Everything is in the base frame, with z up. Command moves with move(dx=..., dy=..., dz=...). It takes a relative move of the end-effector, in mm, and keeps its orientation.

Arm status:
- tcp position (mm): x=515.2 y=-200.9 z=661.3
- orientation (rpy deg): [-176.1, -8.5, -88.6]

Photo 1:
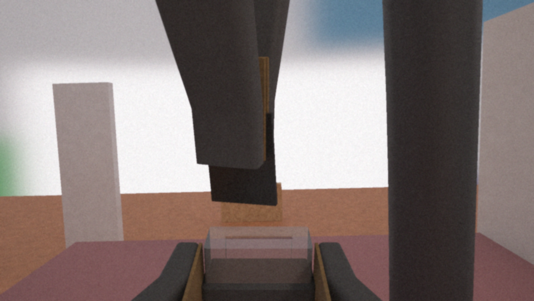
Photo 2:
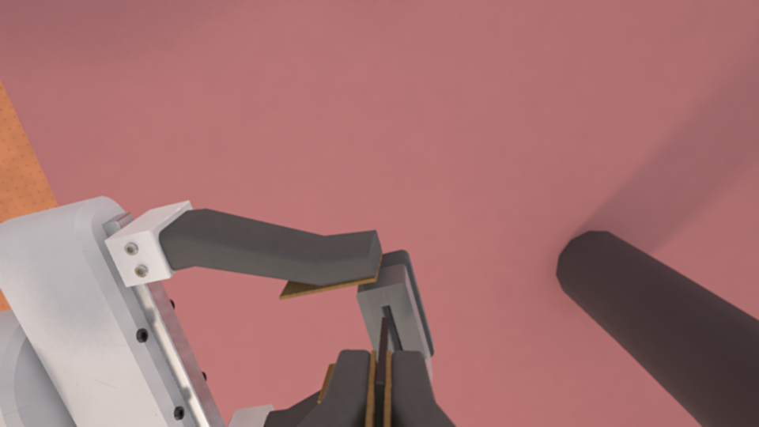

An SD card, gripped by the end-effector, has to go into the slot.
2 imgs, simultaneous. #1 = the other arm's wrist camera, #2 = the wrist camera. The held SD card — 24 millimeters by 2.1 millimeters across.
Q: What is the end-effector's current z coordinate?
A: 661.3
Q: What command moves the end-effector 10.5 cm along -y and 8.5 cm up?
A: move(dx=0.0, dy=-105.0, dz=85.0)
